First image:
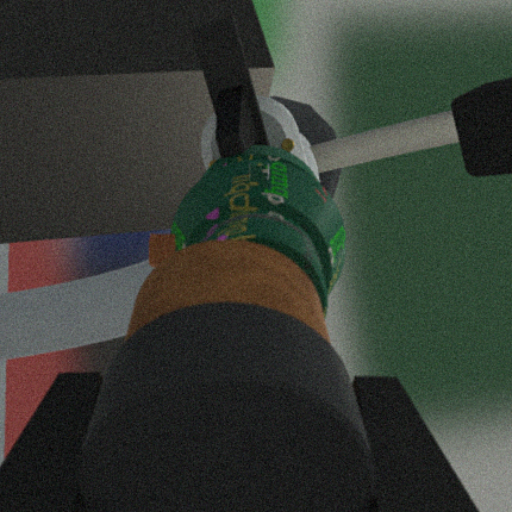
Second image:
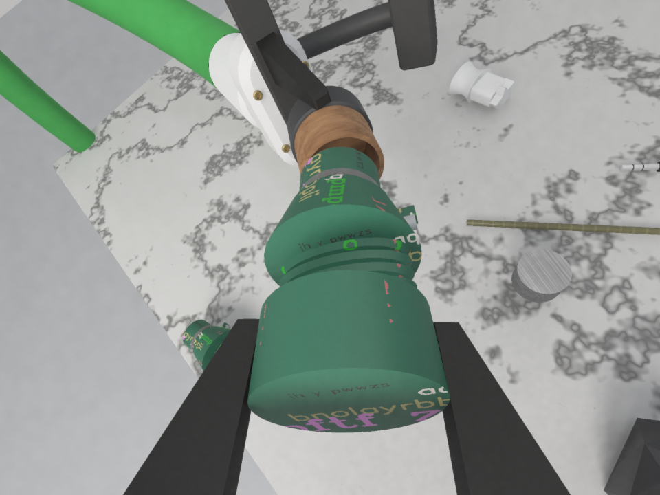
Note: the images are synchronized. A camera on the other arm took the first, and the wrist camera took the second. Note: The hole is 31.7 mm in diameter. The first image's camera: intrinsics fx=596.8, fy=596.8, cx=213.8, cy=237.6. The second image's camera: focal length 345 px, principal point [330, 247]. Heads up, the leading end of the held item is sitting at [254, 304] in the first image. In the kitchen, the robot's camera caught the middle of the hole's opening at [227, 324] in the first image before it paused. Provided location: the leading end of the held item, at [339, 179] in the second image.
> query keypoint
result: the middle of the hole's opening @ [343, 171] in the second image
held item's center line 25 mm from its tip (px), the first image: [256, 266]
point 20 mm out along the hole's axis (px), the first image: [227, 272]
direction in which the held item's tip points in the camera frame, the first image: [-0.08, 0.27, -0.96]
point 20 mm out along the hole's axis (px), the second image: [354, 202]
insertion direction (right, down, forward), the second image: [-0.19, -0.73, 0.65]
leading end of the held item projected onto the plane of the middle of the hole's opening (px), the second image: [334, 163]
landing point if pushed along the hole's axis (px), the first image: [256, 334]
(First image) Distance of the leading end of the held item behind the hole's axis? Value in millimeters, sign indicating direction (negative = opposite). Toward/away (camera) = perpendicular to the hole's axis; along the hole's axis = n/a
+2.4
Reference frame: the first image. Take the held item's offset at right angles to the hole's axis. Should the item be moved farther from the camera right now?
No
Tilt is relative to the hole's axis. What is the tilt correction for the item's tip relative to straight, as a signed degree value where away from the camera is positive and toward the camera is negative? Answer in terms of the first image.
+10.1°
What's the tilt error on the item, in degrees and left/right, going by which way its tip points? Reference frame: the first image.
2.9° left
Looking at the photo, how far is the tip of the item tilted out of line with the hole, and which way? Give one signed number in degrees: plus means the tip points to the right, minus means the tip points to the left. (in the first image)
-2.9°
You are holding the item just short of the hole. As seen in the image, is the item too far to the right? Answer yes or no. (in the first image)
Yes
